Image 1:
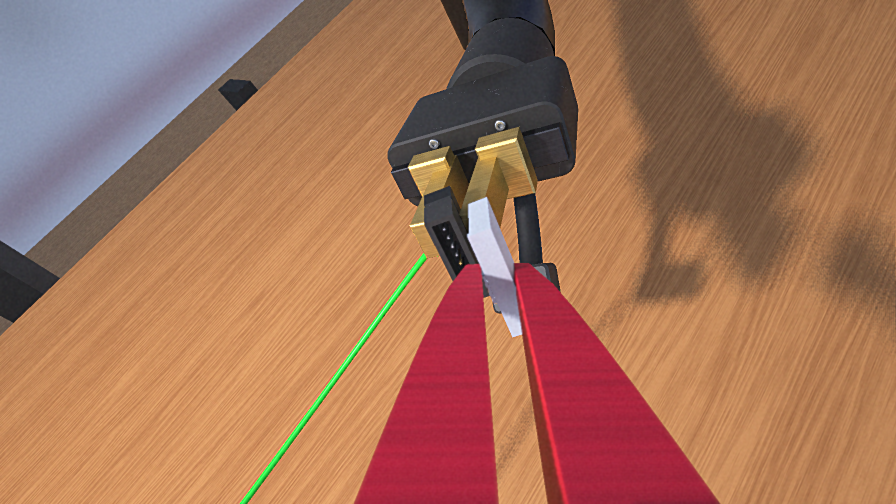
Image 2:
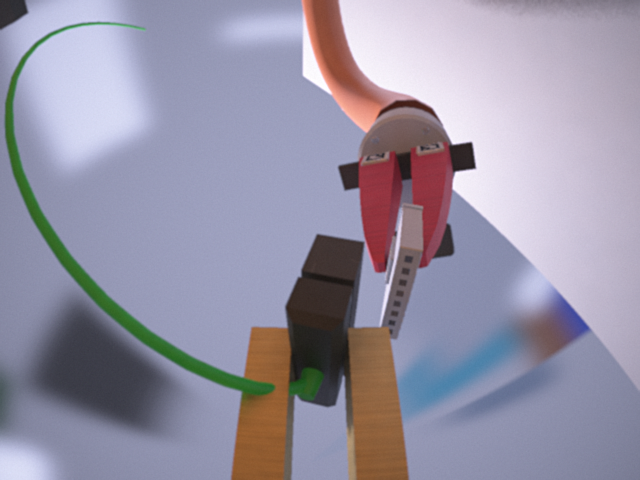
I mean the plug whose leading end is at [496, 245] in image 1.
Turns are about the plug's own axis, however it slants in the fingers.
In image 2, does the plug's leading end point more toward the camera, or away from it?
toward
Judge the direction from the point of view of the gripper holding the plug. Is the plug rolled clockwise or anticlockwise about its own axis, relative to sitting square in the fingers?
anticlockwise
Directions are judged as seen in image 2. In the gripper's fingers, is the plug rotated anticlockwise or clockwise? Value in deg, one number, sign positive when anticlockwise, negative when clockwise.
-20.5
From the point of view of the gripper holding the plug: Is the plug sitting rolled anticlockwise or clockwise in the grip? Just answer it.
anticlockwise
